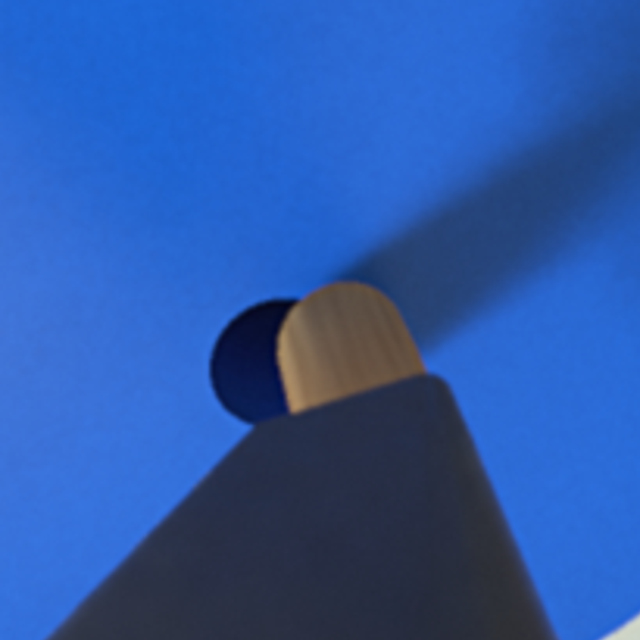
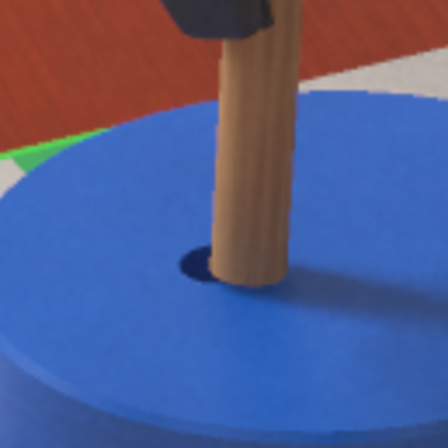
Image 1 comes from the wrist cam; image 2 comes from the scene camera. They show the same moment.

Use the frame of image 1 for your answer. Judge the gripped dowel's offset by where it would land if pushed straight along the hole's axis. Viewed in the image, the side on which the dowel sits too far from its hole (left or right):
Right

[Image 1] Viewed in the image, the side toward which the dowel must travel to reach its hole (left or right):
Left

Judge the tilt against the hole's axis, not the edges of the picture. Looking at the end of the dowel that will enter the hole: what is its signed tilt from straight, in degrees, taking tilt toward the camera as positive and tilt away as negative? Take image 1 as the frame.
-7.1°
